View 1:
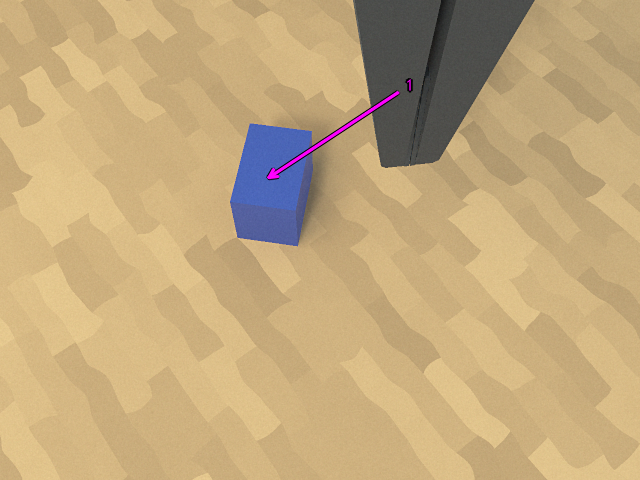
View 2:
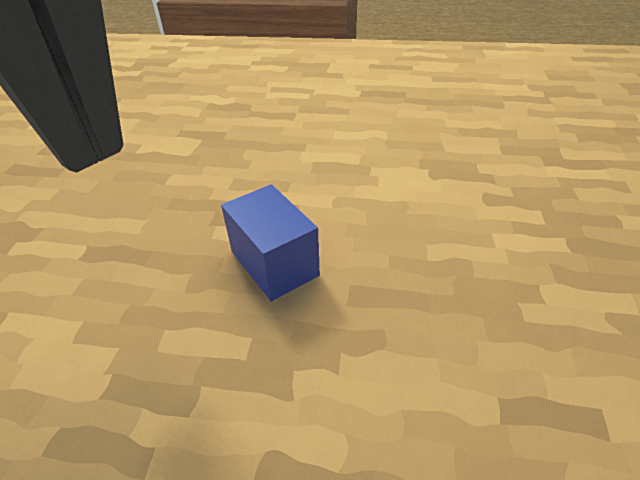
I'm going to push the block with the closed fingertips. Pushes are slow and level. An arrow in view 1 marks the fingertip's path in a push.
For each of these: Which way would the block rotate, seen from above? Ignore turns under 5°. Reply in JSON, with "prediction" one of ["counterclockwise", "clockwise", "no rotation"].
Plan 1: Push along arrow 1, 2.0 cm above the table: {"prediction": "counterclockwise"}
